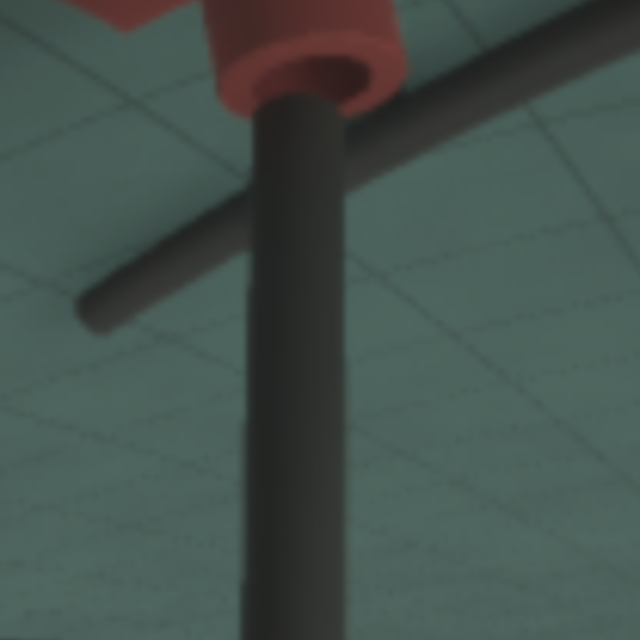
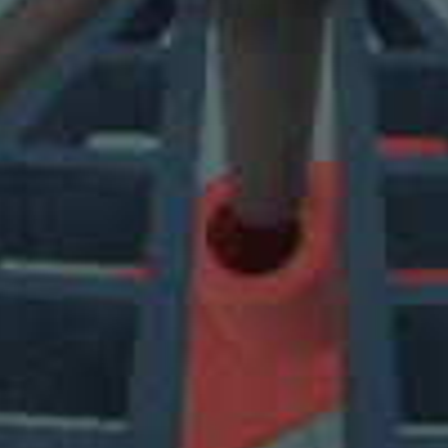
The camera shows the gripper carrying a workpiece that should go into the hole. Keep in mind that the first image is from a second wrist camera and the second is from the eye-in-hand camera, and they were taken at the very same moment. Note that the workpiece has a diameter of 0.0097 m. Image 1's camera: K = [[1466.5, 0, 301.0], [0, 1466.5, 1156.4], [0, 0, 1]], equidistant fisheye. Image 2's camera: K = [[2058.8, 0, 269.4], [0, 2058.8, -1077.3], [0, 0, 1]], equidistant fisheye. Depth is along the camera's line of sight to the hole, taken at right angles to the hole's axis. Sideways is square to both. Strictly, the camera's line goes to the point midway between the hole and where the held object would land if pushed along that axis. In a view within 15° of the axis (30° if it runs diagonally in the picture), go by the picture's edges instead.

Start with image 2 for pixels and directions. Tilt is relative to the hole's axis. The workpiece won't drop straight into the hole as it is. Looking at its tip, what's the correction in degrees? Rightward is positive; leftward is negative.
+4°
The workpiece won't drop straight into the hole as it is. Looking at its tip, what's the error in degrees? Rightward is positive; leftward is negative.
-4°
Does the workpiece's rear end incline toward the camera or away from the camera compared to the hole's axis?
toward
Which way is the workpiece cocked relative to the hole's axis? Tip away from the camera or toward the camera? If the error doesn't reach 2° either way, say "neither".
away
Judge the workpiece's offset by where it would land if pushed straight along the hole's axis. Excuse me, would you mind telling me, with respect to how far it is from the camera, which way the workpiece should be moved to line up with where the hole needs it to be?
Nearer the camera
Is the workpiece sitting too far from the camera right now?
Yes
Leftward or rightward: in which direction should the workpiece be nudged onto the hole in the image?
Leftward
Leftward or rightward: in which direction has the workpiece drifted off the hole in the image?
Rightward
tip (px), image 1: (298, 120)
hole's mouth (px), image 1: (313, 84)
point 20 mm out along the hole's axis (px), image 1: (345, 247)
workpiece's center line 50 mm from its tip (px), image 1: (294, 529)
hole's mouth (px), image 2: (254, 232)
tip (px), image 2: (267, 190)
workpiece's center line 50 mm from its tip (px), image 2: (268, 115)
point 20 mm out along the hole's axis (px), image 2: (226, 180)
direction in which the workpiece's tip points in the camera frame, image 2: [0.00, 0.70, 0.71]
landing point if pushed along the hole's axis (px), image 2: (268, 193)
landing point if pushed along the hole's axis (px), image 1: (296, 109)
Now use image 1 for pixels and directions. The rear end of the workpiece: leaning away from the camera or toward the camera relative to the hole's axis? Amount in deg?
toward, 12°
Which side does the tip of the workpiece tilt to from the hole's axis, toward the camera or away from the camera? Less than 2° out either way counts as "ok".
away
